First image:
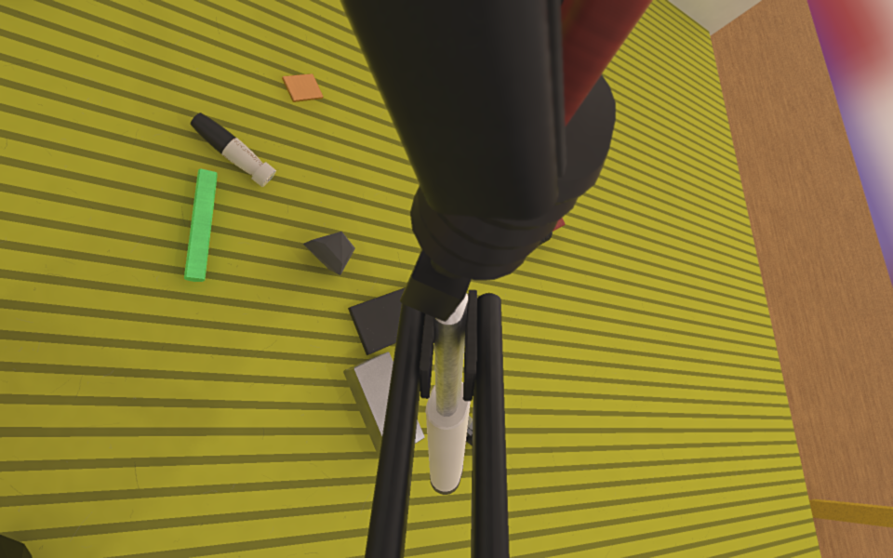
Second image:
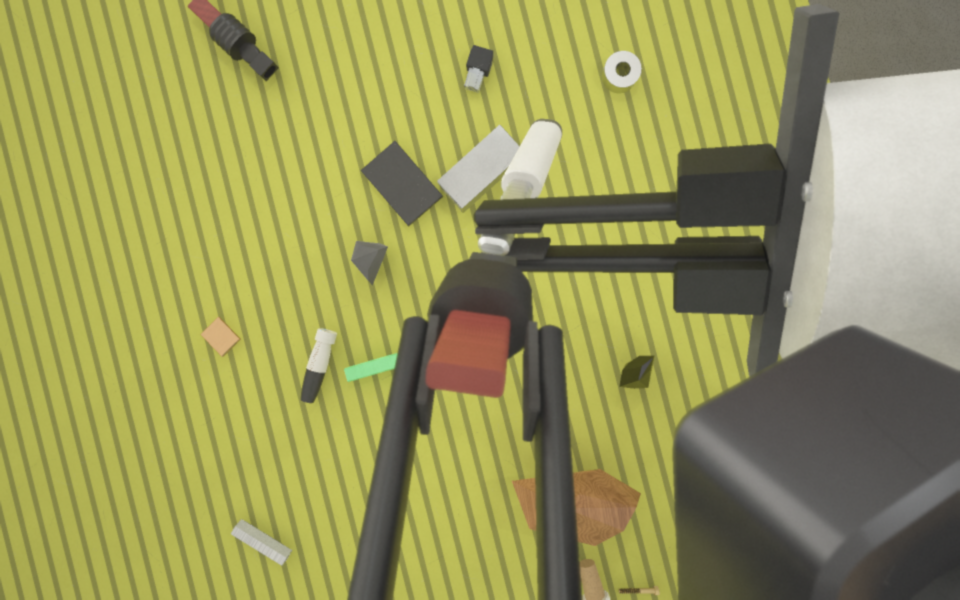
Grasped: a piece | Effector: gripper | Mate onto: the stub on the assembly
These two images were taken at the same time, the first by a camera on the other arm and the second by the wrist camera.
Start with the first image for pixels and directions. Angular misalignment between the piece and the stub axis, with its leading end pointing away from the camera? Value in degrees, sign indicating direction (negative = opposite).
13
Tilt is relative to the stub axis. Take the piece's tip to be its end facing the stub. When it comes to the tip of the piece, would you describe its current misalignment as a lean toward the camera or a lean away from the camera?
Away
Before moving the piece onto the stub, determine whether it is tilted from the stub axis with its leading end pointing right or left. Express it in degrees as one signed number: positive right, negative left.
-15
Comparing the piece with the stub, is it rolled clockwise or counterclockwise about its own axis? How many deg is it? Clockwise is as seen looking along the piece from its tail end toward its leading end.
0 degrees
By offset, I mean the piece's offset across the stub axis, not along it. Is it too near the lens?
Yes
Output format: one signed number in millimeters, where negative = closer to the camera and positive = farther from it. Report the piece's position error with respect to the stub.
-1.2
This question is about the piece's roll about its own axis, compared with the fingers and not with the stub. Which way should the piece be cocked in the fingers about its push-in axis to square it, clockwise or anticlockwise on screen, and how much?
anticlockwise, 3°
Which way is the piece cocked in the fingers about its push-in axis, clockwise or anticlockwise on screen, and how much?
clockwise, 3°
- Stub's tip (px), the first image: (451, 301)
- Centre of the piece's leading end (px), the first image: (434, 283)
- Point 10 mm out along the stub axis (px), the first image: (451, 274)
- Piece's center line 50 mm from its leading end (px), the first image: (529, 122)
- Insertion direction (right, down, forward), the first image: [-0.01, 0.61, 0.79]
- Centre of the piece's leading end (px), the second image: (492, 270)
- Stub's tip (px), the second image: (492, 248)
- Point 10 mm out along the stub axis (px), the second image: (485, 262)
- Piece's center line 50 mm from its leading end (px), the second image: (480, 319)
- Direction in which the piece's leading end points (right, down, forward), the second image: [0.09, -0.31, 0.95]
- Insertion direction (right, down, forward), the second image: [0.24, -0.56, 0.79]
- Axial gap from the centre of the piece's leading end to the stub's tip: 8.4 mm
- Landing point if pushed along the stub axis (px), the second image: (497, 257)
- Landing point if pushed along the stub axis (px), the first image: (434, 305)
